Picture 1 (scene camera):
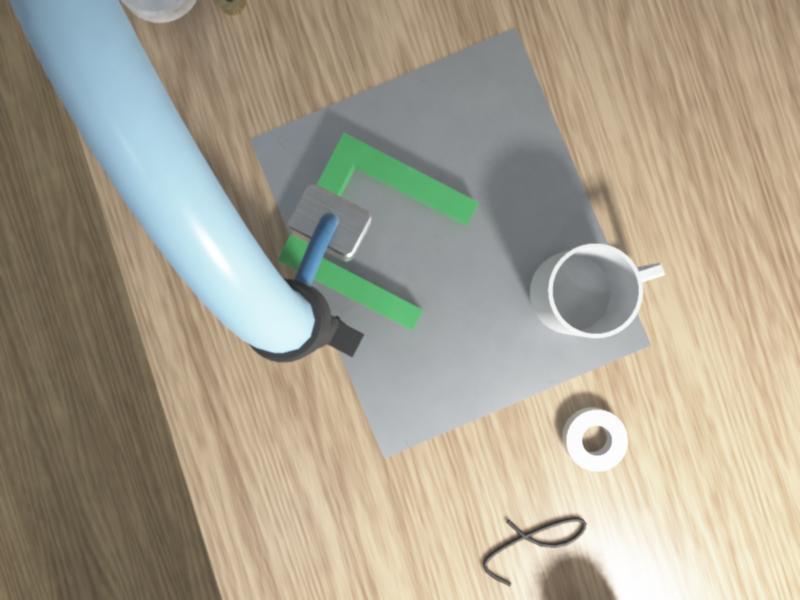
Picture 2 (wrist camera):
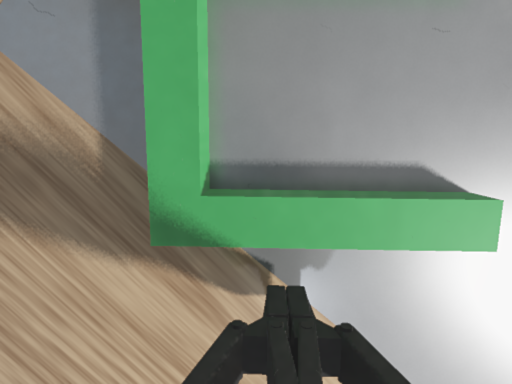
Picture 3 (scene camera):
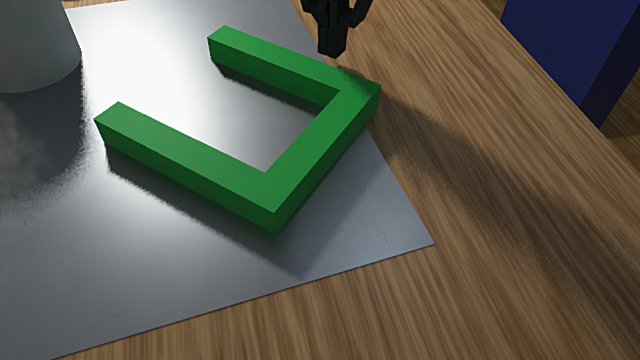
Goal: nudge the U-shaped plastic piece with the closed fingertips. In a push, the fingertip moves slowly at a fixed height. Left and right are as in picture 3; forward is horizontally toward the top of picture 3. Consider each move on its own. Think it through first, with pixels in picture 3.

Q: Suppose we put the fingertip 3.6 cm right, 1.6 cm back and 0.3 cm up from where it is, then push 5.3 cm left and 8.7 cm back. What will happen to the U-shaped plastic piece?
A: Center of mass: (262, 120)
Path: (373, 59) to (311, 127)
Looking along the push, its line passes 3.8 cm left of the center of mass.
Pushing on the left turns it clockwise.
Answer: It slides, and turns clockwise by about 15° (seen from above).

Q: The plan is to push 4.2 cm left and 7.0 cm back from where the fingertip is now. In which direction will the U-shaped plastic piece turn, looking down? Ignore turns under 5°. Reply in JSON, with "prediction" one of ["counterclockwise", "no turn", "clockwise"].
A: Center of mass: (262, 120)
Path: (331, 51) to (279, 101)
Looking along the push, its line passes 0.1 cm right of the center of mass.
That leaves almost no lever to turn it.
Answer: {"prediction": "no turn"}

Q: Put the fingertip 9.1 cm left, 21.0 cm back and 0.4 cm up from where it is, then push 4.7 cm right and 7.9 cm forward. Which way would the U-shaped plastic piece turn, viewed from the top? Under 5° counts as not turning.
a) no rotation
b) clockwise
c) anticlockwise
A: Center of mass: (262, 120)
Path: (182, 249) to (271, 154)
Looking along the push, its line passes 2.8 cm right of the center of mass.
Pushing on the right turns it counterclockwise.
Answer: c
